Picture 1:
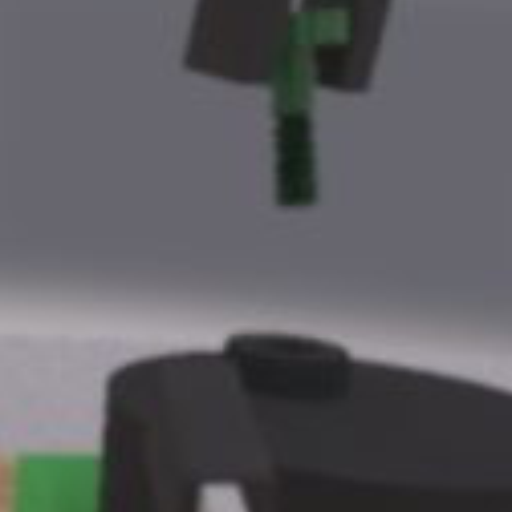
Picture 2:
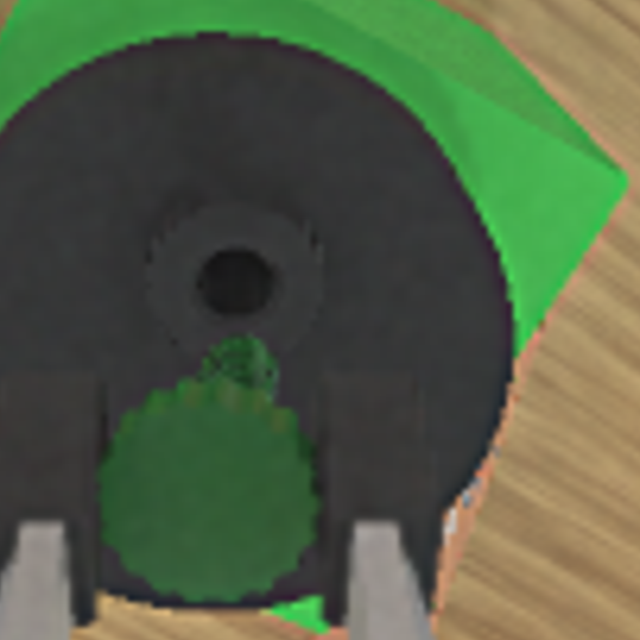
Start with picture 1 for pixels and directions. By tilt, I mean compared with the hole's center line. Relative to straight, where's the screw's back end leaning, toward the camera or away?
It's leaning toward the camera.
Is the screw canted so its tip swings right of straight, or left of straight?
Right
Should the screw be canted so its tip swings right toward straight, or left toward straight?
Left
